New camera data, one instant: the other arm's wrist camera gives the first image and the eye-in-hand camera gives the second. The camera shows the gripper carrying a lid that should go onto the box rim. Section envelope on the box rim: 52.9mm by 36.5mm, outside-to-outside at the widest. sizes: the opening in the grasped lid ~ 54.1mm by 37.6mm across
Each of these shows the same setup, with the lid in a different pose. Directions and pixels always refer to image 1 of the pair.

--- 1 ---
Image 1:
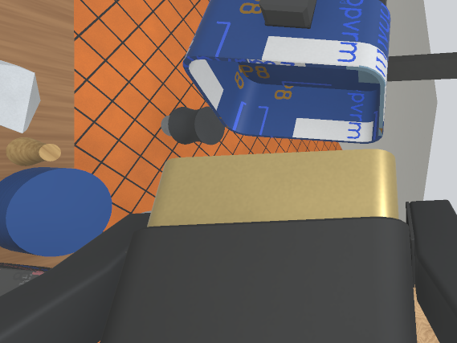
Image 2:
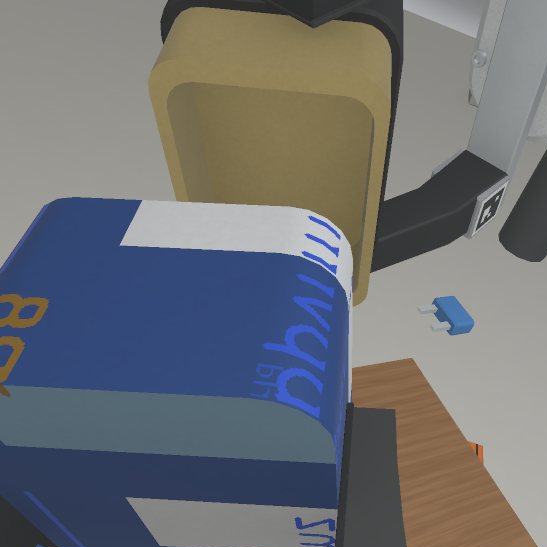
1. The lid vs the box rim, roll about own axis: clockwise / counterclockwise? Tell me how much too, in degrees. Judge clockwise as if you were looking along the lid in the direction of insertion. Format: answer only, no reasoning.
4° counterclockwise

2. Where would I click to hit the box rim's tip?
(296, 185)

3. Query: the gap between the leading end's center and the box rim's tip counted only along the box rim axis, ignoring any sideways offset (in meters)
0.029

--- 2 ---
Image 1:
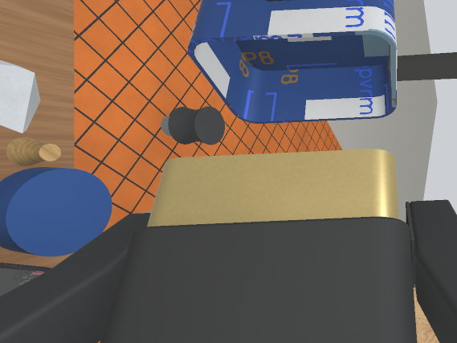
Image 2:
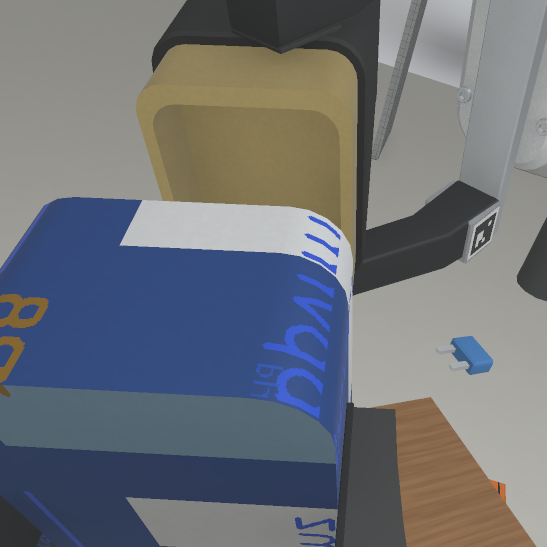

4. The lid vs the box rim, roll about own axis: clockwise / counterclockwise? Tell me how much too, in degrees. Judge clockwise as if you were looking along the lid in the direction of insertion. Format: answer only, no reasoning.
0°

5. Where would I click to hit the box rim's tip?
(296, 185)

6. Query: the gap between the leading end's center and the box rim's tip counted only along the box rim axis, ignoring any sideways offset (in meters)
0.034

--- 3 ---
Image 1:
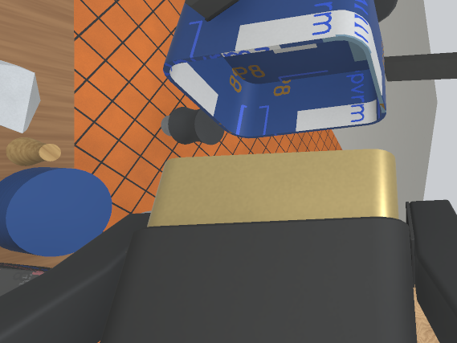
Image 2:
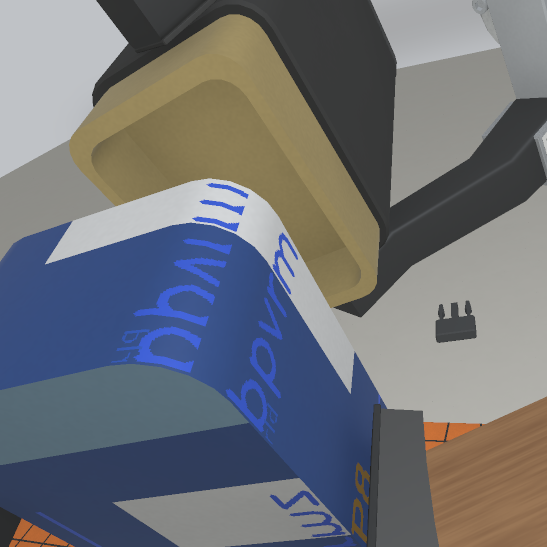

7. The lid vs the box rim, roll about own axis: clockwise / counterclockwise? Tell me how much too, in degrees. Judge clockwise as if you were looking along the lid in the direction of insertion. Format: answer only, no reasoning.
7° clockwise

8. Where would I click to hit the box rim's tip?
(296, 185)

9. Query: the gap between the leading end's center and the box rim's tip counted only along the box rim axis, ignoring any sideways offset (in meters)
0.029

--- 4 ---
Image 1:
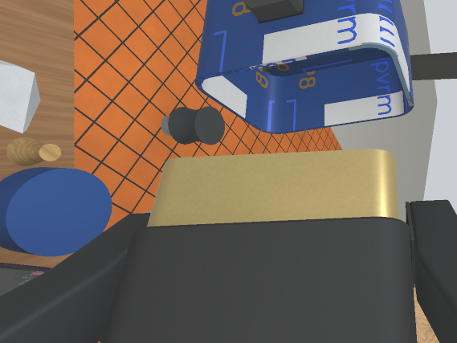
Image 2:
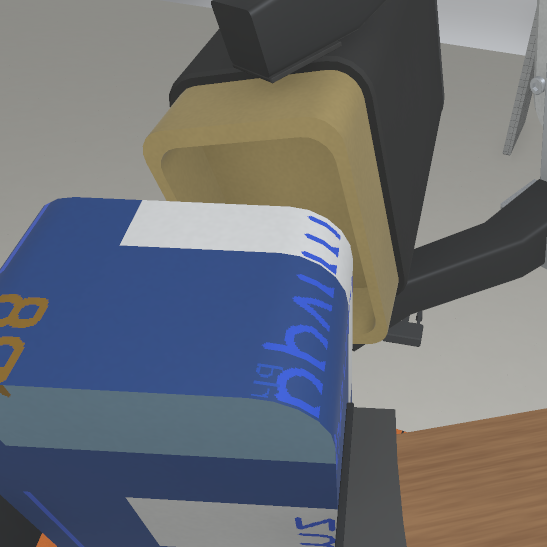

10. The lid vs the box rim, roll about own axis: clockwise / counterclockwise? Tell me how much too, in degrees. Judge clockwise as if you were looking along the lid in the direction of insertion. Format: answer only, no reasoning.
12° clockwise

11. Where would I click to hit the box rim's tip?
(296, 185)

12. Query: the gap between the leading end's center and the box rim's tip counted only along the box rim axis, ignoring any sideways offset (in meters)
0.028

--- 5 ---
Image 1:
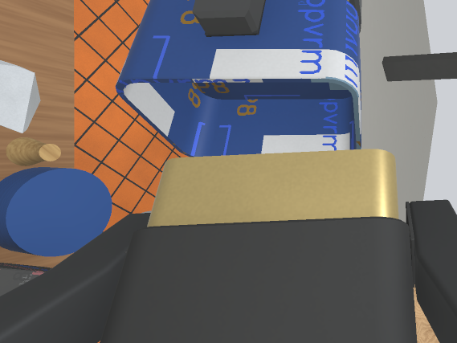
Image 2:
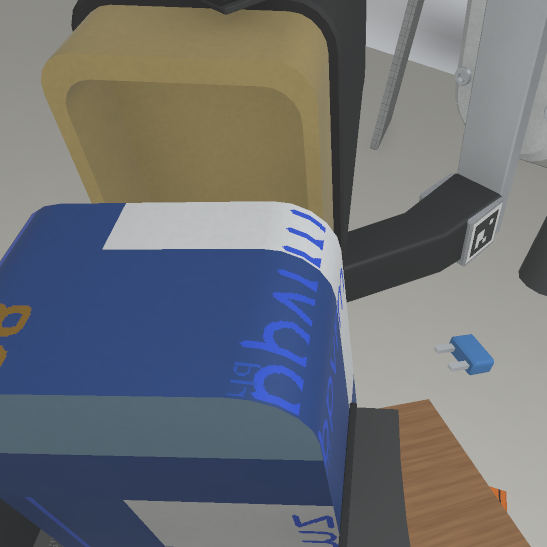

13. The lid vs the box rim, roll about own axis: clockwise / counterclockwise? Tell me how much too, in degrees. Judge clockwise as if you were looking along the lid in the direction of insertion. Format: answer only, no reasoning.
4° counterclockwise

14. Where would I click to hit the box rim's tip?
(296, 185)

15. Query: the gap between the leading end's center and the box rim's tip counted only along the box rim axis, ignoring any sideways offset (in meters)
0.017
